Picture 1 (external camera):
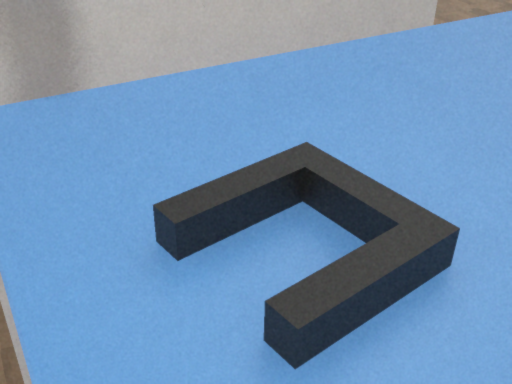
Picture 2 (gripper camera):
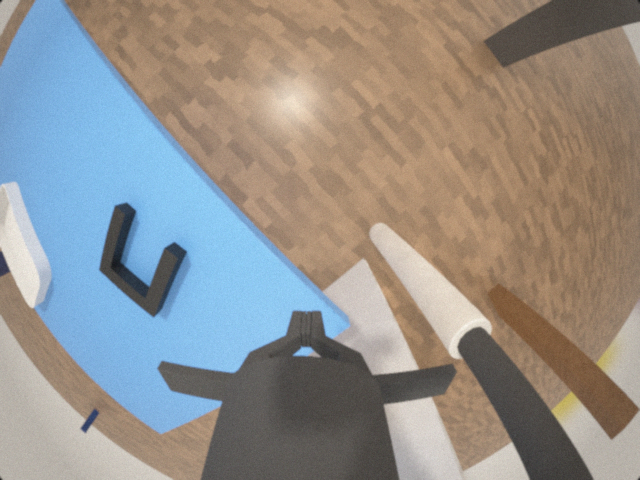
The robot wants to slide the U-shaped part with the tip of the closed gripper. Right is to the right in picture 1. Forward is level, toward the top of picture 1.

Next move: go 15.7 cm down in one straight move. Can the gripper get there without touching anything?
Yes
